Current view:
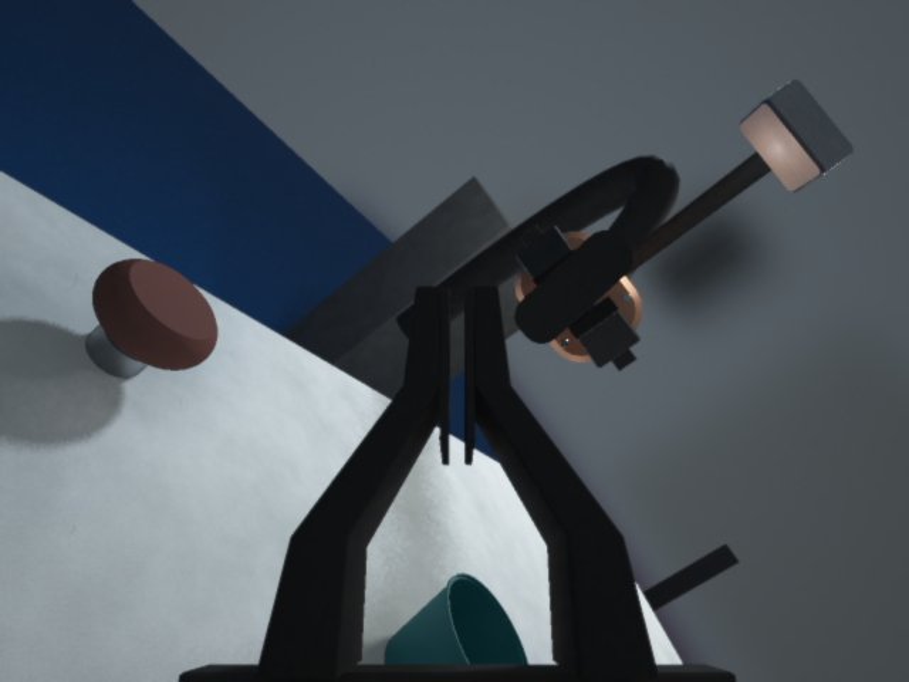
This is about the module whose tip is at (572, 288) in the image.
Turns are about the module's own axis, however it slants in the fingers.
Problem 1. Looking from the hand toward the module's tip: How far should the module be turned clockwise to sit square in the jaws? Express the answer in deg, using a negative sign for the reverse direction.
-6

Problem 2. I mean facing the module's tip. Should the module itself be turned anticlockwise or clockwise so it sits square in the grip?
Clockwise

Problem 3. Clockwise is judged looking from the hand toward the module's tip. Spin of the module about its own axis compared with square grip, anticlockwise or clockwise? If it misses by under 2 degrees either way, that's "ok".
Clockwise
